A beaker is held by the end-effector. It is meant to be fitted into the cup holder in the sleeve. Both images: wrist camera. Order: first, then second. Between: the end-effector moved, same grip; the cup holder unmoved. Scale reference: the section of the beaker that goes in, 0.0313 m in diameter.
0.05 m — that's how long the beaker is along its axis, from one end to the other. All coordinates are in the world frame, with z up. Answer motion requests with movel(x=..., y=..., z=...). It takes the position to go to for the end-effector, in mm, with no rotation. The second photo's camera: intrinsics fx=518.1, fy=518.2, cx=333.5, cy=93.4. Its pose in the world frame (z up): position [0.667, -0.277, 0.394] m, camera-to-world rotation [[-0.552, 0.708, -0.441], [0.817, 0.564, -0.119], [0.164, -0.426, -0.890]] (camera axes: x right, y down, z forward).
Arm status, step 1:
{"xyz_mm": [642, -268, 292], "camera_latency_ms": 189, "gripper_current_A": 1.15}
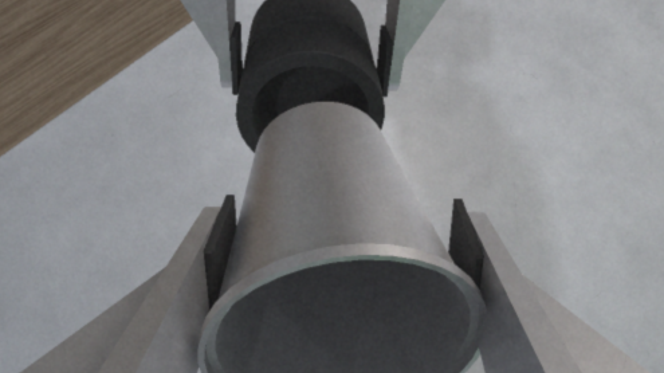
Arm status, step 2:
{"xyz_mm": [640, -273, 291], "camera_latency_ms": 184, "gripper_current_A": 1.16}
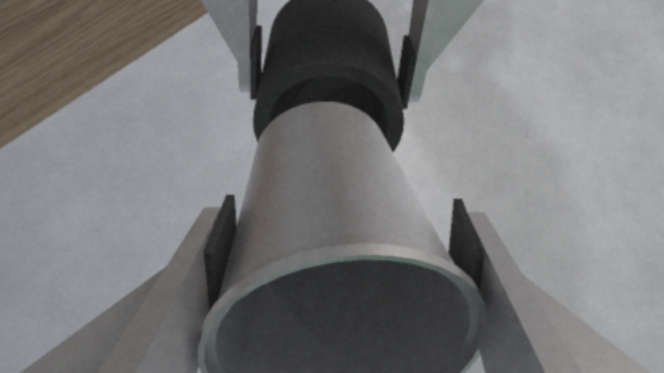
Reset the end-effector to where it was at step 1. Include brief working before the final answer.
Now at [640, -273, 291]
Move by [2, 5, 1]
x: 640 + 2 = 642
y: -273 + 5 = -268
z: 291 + 1 = 292
=> movel(x=642, y=-268, z=292)
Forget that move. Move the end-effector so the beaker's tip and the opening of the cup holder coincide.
movel(x=626, y=-277, z=275)
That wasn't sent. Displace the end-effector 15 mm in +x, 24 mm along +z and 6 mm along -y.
movel(x=655, y=-279, z=315)
